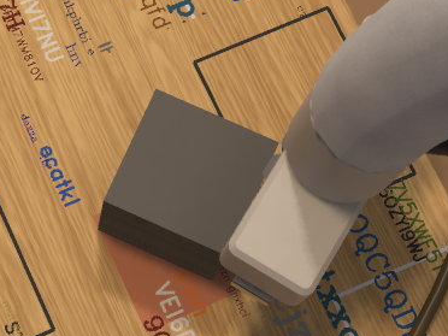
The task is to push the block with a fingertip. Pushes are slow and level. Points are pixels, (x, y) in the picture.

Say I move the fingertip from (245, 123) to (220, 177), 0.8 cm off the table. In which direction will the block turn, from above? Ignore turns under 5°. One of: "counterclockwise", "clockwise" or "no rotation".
clockwise
